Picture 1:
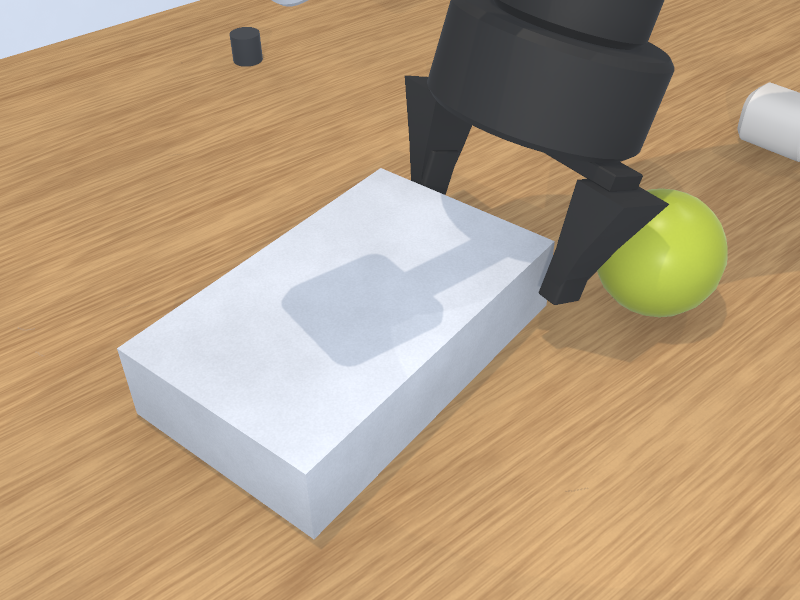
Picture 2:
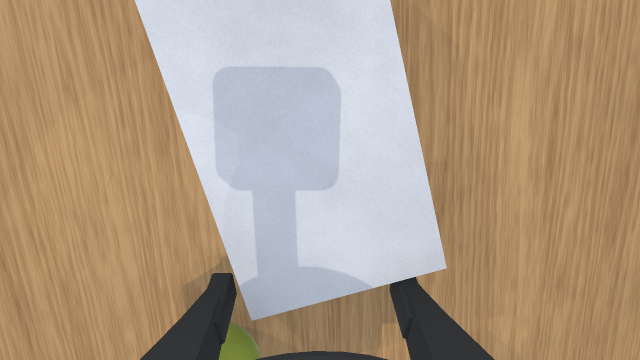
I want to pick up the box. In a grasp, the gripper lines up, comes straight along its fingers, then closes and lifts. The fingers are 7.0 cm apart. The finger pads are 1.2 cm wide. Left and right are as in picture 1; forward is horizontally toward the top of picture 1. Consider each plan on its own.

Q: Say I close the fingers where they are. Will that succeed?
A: No.

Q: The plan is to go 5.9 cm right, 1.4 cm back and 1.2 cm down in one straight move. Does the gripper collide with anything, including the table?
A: Yes

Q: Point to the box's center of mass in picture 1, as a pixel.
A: (352, 324)
